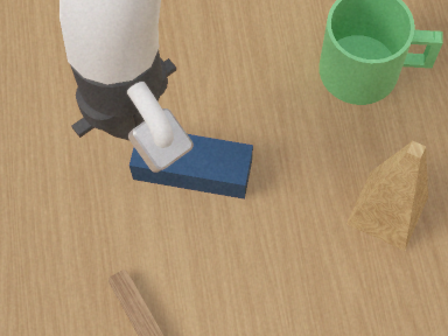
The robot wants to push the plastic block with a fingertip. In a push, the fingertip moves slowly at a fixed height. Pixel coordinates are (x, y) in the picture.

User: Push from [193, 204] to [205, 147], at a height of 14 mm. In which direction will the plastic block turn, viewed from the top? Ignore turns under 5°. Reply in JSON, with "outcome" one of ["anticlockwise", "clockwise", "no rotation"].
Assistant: {"outcome": "anticlockwise"}
